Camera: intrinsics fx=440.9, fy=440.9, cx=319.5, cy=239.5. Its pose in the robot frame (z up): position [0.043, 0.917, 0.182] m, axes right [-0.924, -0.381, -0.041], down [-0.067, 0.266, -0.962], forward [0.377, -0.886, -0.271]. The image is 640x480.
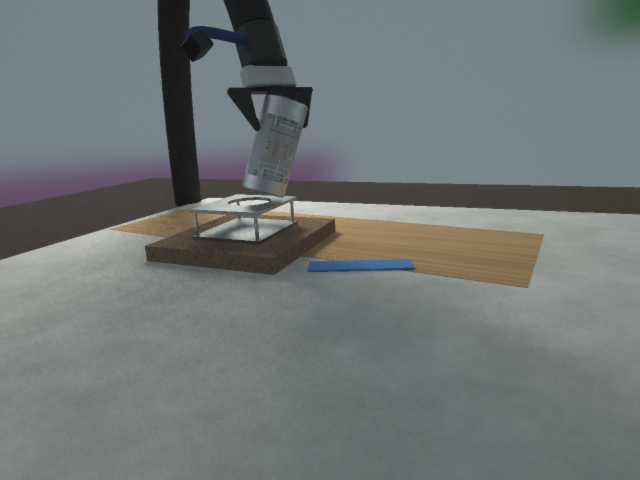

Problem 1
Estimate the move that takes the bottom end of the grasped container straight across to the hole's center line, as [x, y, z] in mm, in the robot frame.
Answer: [28.6, -8.5, 0.0]

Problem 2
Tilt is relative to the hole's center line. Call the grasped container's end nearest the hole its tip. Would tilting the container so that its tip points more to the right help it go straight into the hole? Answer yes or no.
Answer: yes

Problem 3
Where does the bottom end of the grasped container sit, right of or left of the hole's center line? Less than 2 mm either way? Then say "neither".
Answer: Right

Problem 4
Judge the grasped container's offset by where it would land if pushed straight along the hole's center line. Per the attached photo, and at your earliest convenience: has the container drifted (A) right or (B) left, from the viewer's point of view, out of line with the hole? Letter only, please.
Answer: A

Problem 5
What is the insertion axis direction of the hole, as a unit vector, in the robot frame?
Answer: [0.00, 0.00, -1.00]

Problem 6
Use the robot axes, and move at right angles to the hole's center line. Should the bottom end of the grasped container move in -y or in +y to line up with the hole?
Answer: -y

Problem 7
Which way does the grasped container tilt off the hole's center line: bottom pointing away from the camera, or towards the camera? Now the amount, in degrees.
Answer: Towards, 7°

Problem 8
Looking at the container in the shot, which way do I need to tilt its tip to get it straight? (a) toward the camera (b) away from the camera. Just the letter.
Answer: b

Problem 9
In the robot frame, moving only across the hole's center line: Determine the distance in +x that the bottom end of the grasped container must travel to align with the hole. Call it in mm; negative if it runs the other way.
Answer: +28.6

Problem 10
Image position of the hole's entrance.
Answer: [249, 201]

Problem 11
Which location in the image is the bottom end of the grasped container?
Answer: [262, 192]

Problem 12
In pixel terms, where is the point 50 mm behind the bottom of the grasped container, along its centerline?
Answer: [271, 158]

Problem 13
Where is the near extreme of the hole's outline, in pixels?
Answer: [249, 205]

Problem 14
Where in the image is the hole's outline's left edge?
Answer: [227, 202]

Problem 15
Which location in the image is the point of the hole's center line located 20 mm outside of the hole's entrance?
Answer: [248, 187]

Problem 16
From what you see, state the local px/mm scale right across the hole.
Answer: 0.7

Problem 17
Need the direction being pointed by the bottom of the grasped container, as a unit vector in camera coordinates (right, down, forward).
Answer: [-0.27, 0.96, 0.10]

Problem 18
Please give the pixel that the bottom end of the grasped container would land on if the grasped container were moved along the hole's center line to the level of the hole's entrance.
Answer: [263, 202]

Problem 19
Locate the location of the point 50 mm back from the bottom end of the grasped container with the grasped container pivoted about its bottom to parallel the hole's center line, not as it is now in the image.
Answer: [260, 157]
